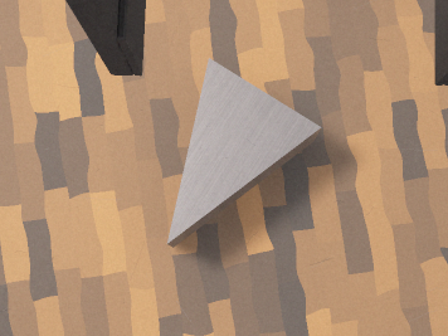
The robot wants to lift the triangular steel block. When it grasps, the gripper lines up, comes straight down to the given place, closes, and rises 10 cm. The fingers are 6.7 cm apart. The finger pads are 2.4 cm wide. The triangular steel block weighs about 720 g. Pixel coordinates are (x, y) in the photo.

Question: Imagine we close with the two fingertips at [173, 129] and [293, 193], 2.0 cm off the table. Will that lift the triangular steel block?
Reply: Yes.
